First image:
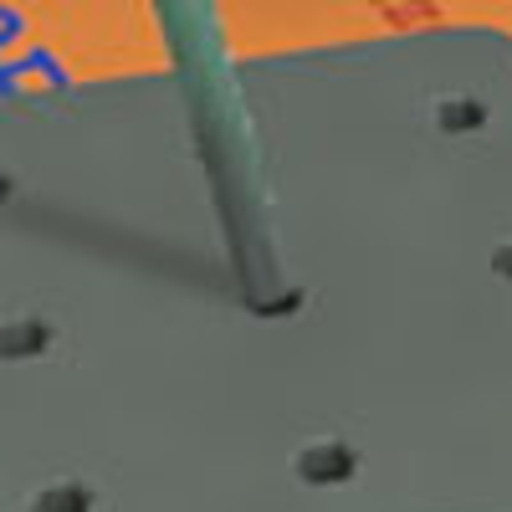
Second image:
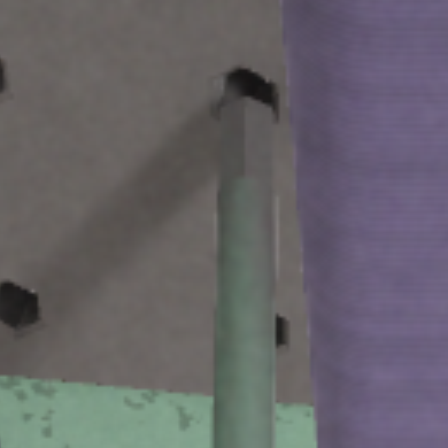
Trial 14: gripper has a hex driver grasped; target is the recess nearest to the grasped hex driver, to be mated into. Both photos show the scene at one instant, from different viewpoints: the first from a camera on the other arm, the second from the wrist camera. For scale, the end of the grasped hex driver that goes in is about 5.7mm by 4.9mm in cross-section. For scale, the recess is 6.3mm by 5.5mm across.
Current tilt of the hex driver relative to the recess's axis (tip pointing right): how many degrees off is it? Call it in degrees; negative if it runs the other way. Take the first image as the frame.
10

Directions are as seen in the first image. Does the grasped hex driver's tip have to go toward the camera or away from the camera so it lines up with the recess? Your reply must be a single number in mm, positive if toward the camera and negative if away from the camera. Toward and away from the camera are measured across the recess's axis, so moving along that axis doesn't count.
-0.7

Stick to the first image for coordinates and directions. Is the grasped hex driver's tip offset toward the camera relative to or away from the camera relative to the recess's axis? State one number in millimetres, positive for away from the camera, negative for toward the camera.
-0.7

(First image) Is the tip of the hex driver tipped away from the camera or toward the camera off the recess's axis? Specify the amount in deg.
11 degrees away

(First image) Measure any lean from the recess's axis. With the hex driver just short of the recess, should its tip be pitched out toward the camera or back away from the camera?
Out toward the camera

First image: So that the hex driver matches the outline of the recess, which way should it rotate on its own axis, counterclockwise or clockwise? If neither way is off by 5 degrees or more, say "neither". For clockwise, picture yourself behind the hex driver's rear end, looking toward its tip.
neither

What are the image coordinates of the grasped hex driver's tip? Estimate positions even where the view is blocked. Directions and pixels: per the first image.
[269, 286]

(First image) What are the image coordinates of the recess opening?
[270, 295]

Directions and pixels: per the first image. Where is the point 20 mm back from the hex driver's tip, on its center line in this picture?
[231, 160]

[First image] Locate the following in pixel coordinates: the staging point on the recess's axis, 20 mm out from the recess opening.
[265, 143]

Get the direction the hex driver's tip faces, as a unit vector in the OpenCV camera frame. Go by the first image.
[0.23, 0.55, 0.81]

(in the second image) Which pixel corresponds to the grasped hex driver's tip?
[247, 116]

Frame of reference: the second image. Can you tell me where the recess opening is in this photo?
[243, 100]

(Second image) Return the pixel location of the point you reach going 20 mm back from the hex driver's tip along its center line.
[245, 285]

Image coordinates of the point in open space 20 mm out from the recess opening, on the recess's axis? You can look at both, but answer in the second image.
[206, 233]

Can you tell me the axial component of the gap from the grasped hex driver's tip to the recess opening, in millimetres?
1.9

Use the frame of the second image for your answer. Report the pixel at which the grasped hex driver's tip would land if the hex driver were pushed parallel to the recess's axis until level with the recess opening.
[251, 103]

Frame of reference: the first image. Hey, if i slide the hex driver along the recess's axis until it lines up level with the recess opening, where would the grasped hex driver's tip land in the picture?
[269, 300]
